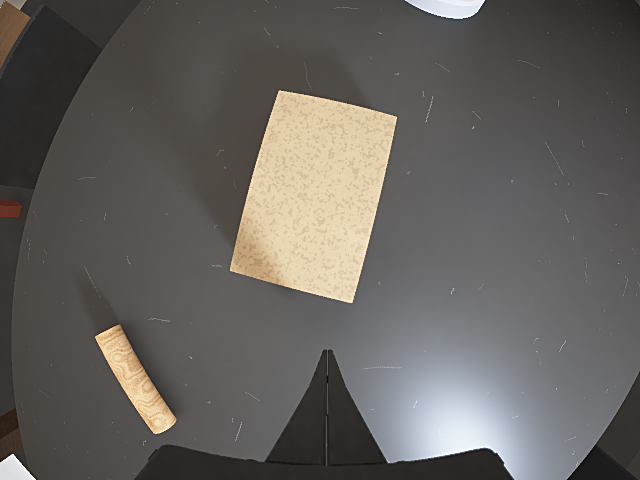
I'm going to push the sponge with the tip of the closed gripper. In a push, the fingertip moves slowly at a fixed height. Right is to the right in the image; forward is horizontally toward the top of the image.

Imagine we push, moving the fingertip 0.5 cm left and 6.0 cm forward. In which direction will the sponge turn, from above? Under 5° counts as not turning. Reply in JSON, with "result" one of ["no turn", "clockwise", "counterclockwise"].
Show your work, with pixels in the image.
The push goes from [327, 354] to [319, 249].
In the image, it goes mostly up.
The center of mass is at [315, 194].
The push's line passes through the center of mass.
Pushing up, through the center of mass, slides it with almost no turn.
Answer: {"result": "no turn"}

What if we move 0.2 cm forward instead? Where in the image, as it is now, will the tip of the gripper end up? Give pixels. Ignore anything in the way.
[327, 351]

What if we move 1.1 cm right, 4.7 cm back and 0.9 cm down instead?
[344, 410]

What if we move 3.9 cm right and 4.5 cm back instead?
[389, 413]

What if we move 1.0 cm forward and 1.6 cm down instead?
[328, 329]

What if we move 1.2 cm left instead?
[307, 353]

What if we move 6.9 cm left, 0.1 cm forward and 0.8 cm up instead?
[207, 350]
